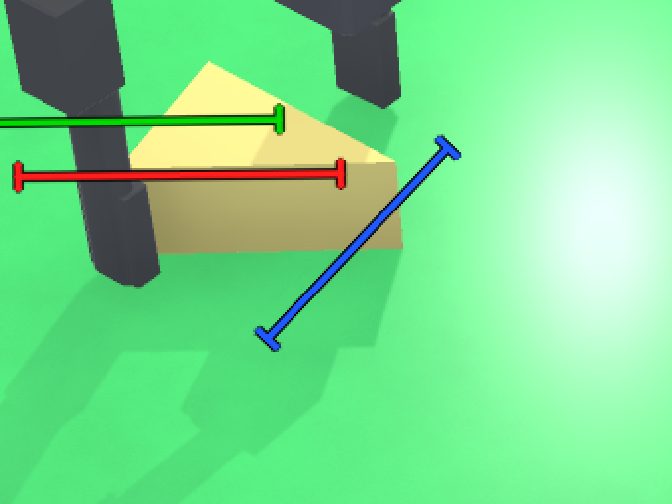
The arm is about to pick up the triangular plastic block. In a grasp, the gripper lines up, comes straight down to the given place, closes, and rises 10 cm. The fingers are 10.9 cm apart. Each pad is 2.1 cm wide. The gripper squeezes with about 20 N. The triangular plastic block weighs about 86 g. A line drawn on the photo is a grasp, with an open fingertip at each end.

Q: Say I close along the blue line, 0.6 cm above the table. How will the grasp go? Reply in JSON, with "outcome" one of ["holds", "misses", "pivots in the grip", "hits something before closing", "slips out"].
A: {"outcome": "holds"}
